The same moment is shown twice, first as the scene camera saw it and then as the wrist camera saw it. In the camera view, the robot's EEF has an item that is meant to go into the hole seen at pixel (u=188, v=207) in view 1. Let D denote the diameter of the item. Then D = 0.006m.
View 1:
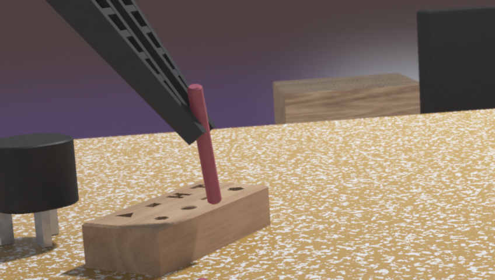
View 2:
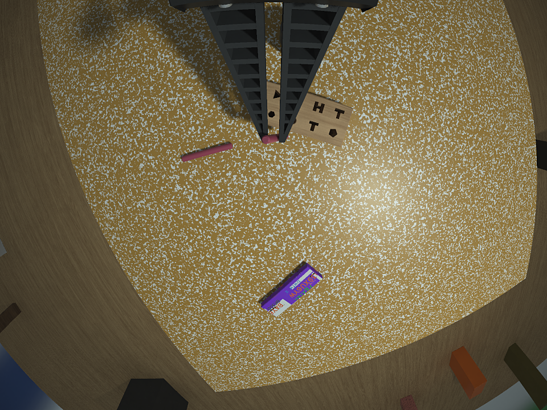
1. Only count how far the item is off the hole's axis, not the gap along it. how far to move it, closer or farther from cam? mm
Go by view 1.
farther, 10 mm
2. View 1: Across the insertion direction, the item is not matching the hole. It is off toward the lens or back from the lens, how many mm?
Toward the lens, 10 mm.
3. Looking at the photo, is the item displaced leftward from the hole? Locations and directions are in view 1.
No
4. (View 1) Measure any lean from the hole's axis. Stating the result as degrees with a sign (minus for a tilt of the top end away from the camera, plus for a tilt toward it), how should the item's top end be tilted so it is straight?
-17°
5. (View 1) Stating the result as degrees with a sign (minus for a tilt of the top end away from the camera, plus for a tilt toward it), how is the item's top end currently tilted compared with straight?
+17°
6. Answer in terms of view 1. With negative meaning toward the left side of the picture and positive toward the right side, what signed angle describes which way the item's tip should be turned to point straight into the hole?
-6°
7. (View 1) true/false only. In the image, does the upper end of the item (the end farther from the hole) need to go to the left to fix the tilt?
false
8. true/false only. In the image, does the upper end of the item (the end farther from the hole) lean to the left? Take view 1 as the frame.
true
